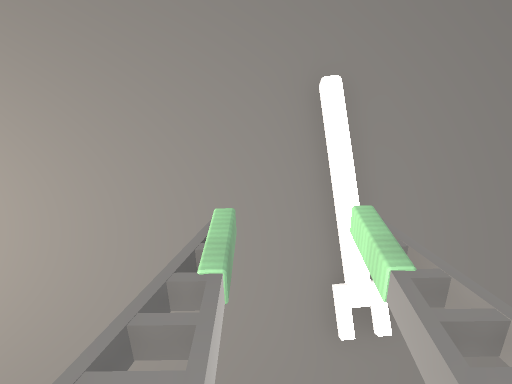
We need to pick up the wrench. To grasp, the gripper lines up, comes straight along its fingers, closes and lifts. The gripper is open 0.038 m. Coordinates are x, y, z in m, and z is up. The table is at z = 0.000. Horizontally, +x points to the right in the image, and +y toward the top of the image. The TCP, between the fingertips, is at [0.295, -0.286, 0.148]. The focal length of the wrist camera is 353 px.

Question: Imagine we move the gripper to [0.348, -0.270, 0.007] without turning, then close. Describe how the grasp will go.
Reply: It's held firmly, and lifts cleanly.

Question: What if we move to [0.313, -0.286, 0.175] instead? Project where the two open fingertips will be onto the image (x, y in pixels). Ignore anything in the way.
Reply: [298, 217] and [449, 214]

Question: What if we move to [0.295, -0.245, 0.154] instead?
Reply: [235, 97] and [351, 94]

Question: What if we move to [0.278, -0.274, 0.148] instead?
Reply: [186, 186] and [298, 184]

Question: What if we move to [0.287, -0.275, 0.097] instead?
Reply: [227, 202] and [306, 200]

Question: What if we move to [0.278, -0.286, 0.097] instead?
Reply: [207, 225] and [286, 224]

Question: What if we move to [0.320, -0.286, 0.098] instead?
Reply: [295, 225] and [376, 224]

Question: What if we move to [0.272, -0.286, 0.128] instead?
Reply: [179, 223] and [276, 221]
